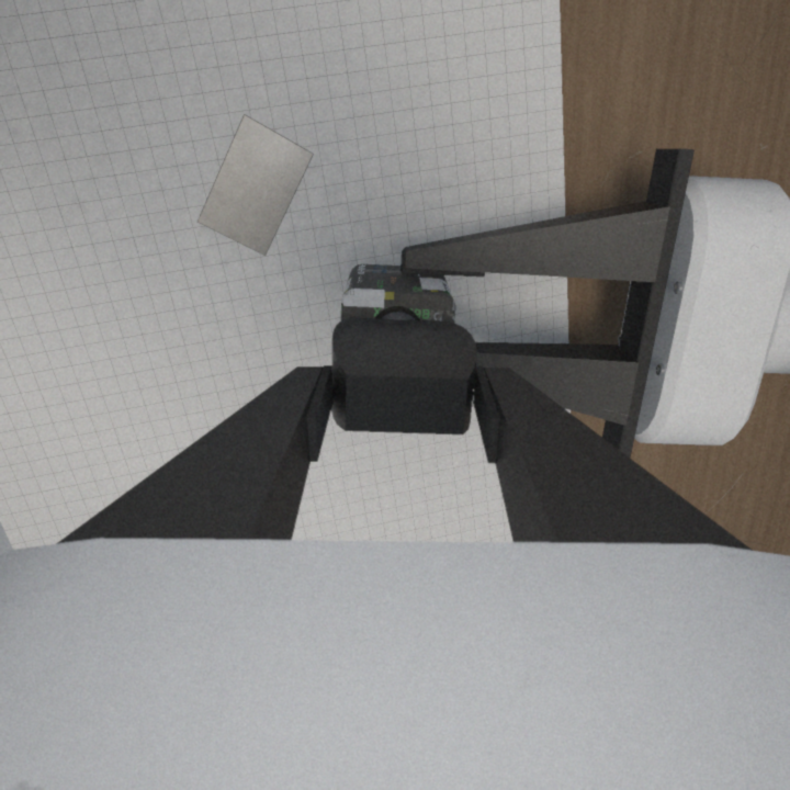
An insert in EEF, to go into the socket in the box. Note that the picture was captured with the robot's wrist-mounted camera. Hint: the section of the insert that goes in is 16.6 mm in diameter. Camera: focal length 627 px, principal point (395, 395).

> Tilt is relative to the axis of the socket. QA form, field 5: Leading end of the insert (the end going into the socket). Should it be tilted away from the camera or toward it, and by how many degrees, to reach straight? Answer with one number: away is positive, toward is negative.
-1.7°
